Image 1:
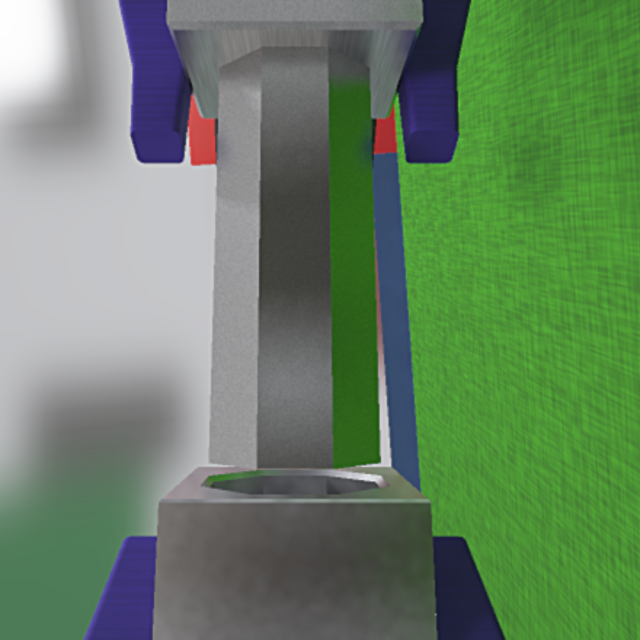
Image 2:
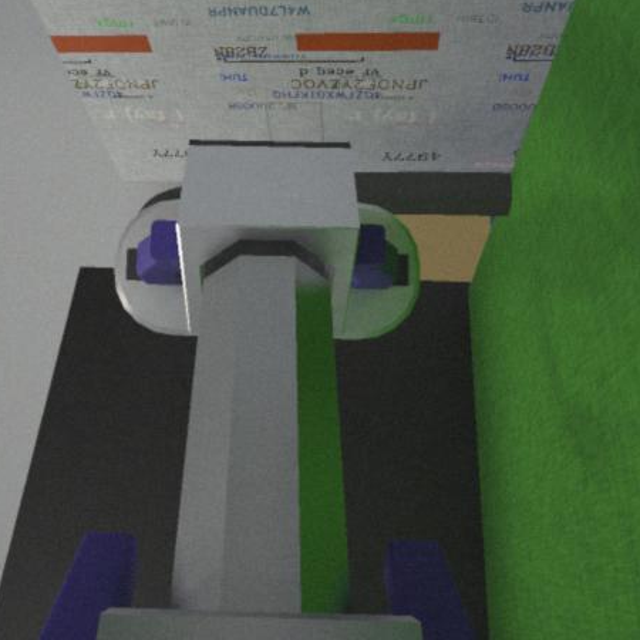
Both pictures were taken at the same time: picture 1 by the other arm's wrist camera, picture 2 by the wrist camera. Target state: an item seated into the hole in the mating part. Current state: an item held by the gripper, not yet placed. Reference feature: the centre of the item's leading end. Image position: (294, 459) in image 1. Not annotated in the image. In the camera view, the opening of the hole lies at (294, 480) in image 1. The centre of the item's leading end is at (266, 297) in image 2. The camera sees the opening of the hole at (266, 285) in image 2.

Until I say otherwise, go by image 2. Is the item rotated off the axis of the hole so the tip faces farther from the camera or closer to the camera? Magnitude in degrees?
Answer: 0.0°
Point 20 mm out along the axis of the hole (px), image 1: (294, 362)
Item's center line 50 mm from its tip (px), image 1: (294, 184)
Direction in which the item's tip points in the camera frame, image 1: [0.00, 0.97, -0.24]
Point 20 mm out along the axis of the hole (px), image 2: (265, 357)
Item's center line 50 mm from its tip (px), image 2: (262, 513)
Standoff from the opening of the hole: 3.5 mm
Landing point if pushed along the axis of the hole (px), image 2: (266, 285)
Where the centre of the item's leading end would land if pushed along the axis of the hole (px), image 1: (294, 480)
